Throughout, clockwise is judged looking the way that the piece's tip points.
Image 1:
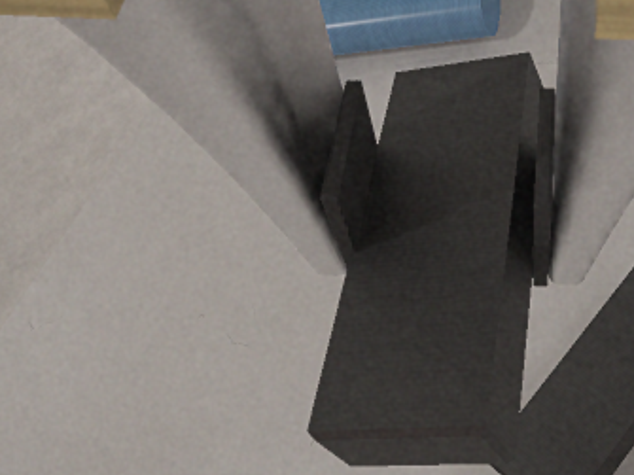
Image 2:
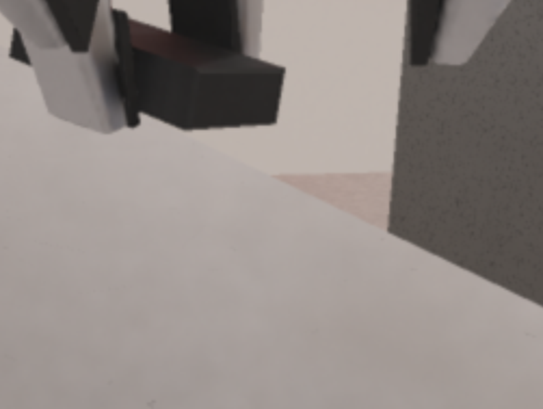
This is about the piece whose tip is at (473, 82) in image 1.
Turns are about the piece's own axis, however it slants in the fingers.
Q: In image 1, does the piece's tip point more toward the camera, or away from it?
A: Away
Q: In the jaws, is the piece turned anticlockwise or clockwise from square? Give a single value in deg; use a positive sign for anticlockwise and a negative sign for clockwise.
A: 17
